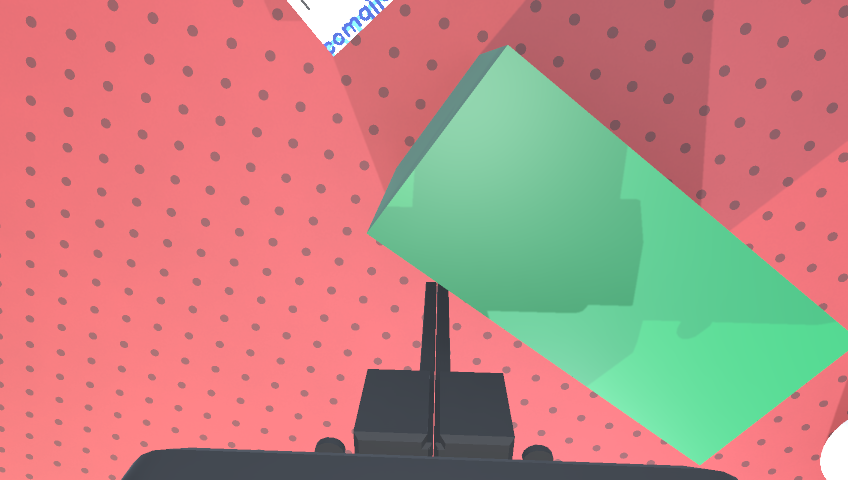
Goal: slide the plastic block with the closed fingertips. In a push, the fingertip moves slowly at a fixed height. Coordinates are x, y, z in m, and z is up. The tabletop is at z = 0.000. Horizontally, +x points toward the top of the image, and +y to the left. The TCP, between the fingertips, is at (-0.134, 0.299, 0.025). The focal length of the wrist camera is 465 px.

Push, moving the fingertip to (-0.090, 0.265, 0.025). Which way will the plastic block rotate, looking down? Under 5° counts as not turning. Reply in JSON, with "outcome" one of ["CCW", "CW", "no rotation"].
{"outcome": "CW"}
